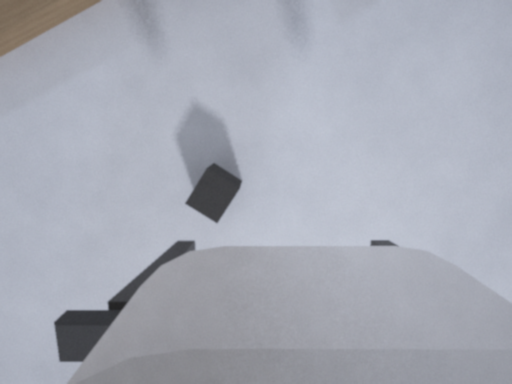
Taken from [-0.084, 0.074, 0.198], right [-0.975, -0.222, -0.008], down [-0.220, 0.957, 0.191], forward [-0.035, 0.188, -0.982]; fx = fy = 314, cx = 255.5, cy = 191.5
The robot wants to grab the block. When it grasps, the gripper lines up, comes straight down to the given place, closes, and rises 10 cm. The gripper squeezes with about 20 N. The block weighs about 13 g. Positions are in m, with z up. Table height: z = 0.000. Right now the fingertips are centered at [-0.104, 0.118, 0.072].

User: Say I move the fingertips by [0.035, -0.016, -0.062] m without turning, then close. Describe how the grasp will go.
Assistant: It slips out as the fingers close.
